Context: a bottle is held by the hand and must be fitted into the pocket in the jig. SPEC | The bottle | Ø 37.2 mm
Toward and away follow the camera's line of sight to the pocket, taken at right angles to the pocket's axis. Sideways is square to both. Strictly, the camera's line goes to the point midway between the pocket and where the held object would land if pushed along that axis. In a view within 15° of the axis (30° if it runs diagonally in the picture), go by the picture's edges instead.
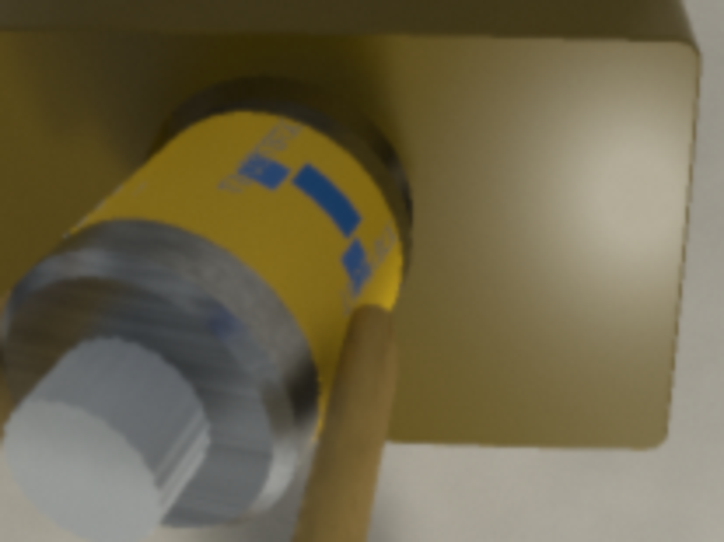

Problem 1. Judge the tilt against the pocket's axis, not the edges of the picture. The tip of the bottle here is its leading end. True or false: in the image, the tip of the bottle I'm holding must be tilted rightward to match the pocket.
False
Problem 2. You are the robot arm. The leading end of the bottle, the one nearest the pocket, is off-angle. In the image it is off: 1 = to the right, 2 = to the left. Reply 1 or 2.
1
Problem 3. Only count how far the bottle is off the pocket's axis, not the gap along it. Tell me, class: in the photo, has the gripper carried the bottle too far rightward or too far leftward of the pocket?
It has carried it too far rightward.
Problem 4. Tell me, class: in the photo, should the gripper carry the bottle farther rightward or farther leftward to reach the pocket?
It should carry it farther leftward.
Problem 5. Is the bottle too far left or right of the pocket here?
right
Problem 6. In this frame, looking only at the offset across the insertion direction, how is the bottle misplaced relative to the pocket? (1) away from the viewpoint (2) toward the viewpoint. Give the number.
2
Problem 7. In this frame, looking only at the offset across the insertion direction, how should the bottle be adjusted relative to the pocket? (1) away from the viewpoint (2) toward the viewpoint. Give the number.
1
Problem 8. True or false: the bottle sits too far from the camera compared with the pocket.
False
